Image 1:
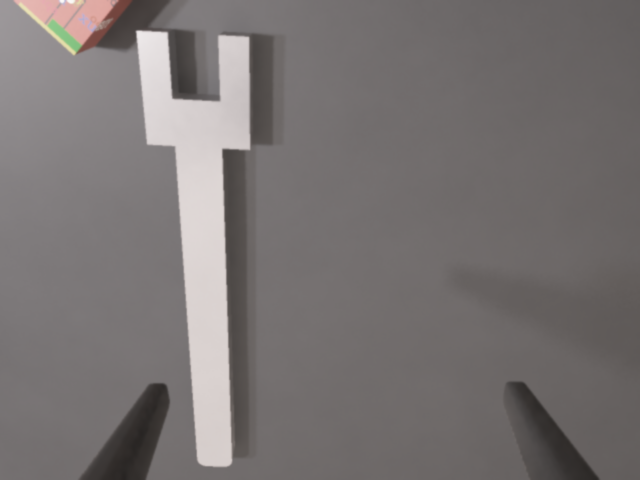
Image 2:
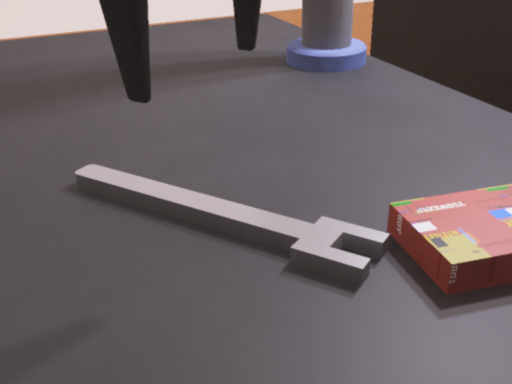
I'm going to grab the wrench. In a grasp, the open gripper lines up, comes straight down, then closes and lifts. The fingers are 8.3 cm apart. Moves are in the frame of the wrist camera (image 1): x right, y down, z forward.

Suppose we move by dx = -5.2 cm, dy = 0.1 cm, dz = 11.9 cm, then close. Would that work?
Yes

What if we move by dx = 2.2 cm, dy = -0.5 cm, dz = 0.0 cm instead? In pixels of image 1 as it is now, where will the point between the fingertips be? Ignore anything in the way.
[423, 374]

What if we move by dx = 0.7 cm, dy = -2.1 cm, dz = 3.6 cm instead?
[353, 293]
